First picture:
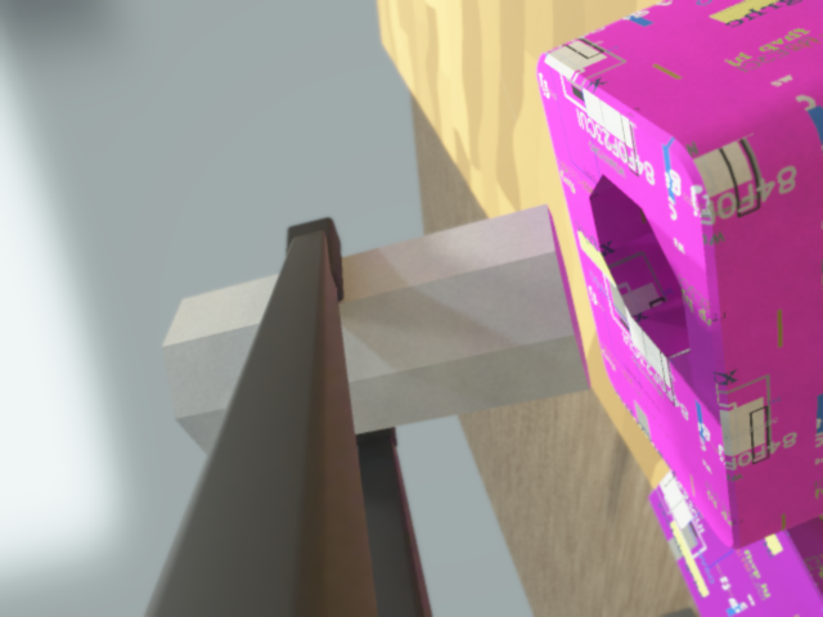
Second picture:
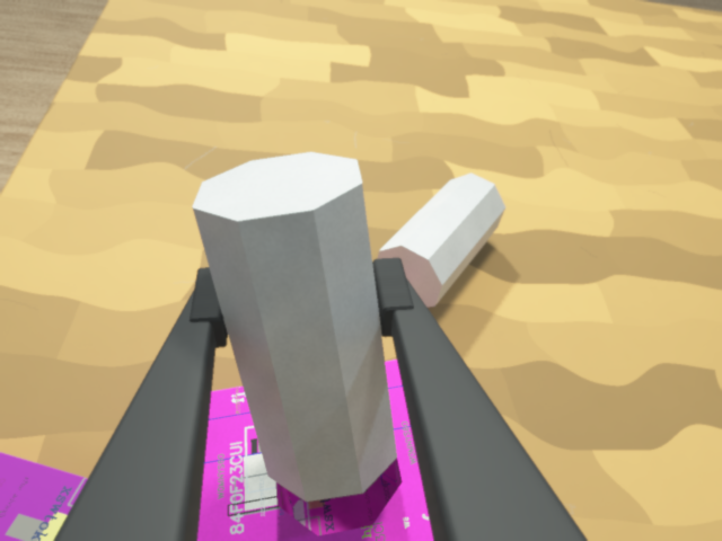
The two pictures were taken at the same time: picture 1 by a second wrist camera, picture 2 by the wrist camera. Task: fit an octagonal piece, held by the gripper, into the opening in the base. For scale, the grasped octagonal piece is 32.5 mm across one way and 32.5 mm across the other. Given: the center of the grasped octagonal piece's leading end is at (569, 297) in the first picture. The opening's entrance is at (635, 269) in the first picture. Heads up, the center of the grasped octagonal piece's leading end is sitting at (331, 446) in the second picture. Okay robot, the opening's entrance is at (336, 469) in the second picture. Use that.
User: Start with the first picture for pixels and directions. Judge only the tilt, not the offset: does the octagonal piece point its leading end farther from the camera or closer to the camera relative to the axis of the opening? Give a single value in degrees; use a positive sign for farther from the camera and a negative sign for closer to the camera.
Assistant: -13

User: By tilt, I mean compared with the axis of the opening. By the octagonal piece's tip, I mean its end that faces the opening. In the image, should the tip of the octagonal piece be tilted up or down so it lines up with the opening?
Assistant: up

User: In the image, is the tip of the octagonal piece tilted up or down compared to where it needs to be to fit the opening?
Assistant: down
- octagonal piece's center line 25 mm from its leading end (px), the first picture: (437, 327)
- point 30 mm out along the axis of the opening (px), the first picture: (481, 335)
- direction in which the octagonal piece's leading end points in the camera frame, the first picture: [0.94, -0.22, -0.26]
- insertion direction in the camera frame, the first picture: [0.92, -0.40, -0.02]
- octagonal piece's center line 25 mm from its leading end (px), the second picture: (316, 371)
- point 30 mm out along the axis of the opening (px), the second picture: (323, 412)
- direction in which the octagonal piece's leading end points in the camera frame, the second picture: [0.12, 0.86, 0.49]
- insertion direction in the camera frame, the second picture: [0.08, 0.68, 0.73]
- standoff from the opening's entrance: 12.8 mm
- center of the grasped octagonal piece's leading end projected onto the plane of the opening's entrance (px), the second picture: (336, 469)
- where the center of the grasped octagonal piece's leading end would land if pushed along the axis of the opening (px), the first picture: (635, 269)
